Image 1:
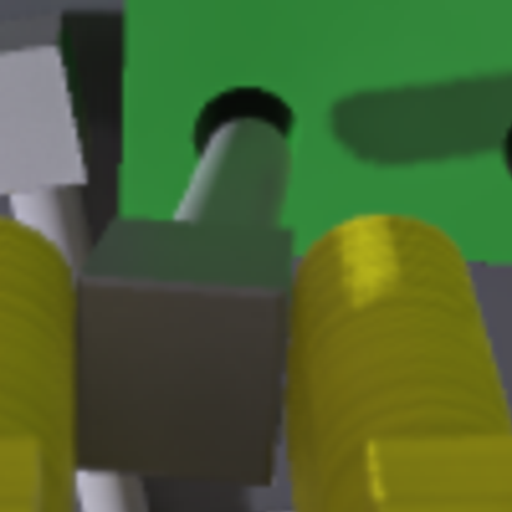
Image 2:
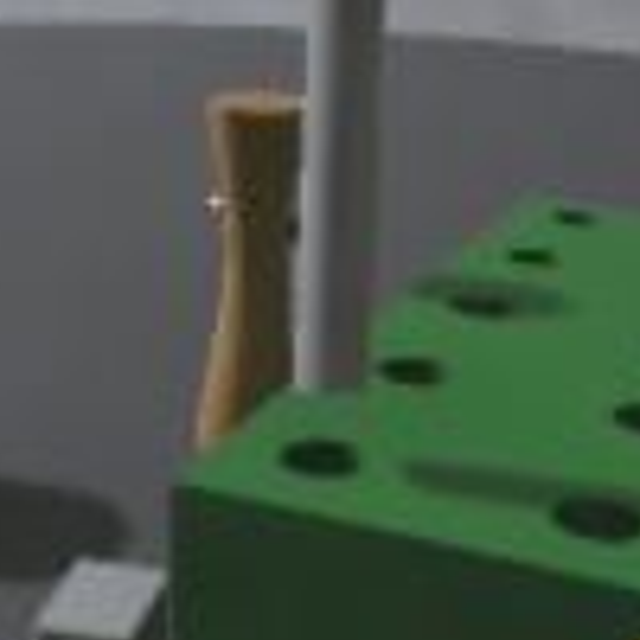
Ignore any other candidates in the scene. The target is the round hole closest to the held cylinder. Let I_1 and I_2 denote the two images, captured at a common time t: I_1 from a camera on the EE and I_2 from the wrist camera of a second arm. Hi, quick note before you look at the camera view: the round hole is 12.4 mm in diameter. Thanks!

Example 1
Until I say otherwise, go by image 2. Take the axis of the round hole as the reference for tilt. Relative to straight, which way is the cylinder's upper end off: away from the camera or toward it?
Its upper end is off away from the camera.
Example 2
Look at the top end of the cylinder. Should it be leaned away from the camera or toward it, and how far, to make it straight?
Toward the camera, 15 degrees
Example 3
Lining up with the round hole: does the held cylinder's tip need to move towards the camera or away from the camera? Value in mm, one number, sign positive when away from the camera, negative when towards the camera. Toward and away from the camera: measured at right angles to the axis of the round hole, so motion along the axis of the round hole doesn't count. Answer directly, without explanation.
-0.9
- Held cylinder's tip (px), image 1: [249, 161]
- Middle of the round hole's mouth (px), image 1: [246, 135]
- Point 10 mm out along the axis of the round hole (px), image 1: [248, 171]
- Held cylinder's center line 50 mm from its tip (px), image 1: [215, 264]
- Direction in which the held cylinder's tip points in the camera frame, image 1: [0.12, -0.21, 0.97]
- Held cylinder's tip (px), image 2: [331, 389]
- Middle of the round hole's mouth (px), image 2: [324, 458]
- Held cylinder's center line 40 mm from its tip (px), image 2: [344, 75]
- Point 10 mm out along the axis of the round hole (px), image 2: [328, 386]
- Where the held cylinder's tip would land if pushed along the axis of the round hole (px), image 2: [327, 455]
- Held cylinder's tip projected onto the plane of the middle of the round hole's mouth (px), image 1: [246, 128]
